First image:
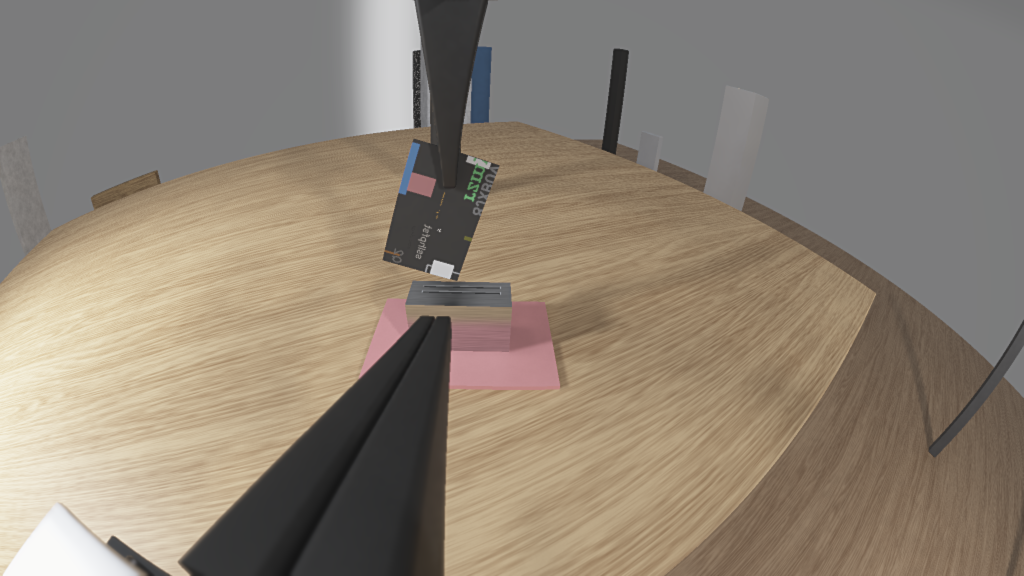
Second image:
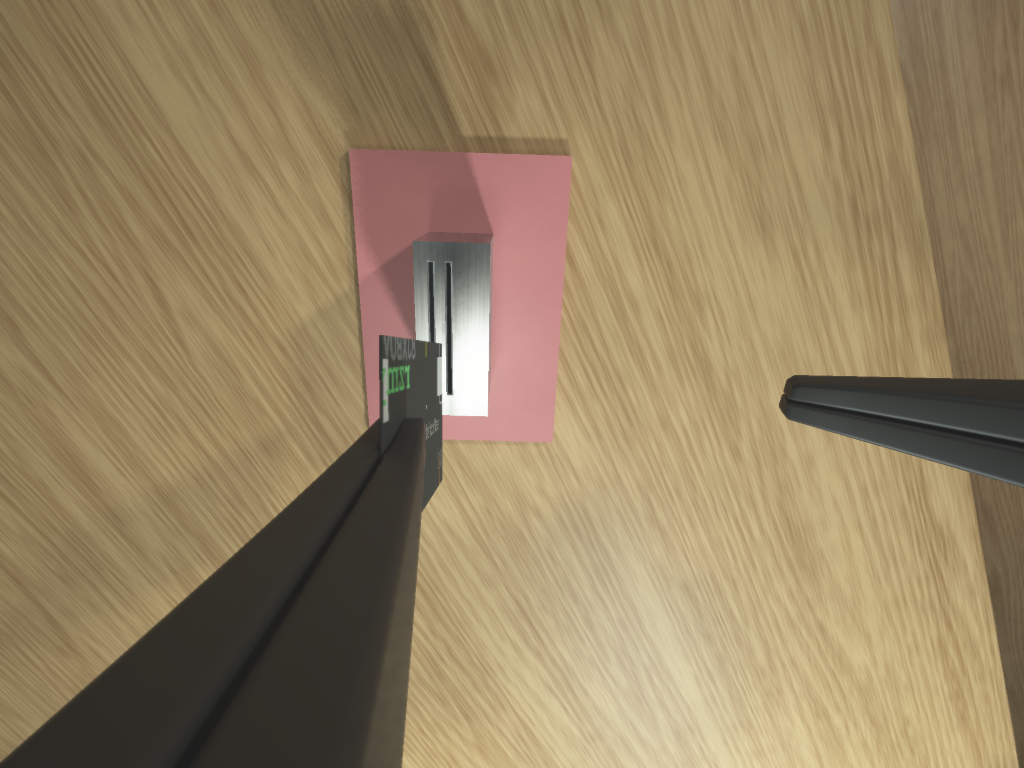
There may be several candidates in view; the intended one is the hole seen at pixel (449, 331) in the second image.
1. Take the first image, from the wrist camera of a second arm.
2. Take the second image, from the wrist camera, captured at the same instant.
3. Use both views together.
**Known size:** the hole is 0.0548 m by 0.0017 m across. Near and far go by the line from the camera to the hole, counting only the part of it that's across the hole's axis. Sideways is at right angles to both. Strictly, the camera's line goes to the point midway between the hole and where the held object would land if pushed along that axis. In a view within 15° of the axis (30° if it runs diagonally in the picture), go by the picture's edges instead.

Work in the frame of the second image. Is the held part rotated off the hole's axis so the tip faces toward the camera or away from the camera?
away
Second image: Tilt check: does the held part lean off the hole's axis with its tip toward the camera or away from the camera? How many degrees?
away, 17°
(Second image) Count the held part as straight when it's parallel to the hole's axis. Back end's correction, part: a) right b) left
a
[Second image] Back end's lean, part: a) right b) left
b
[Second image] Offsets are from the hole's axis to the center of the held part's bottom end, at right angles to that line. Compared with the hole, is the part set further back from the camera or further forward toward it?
Further back
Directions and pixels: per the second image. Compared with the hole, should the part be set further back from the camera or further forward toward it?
Further forward
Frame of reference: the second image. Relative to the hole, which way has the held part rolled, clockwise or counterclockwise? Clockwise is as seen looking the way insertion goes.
counterclockwise
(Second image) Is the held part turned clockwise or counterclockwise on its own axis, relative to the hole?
counterclockwise
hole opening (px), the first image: (461, 292)
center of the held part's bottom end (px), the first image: (419, 270)
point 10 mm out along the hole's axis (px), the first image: (460, 280)
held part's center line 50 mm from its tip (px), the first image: (439, 205)
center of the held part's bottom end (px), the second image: (441, 412)
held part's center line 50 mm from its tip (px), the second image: (414, 431)
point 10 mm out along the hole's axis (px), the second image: (446, 338)
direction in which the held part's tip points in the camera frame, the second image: [0.02, -0.05, 1.00]
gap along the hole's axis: 1.6 cm
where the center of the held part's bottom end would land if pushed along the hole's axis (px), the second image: (445, 396)
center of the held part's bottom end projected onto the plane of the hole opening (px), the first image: (421, 290)
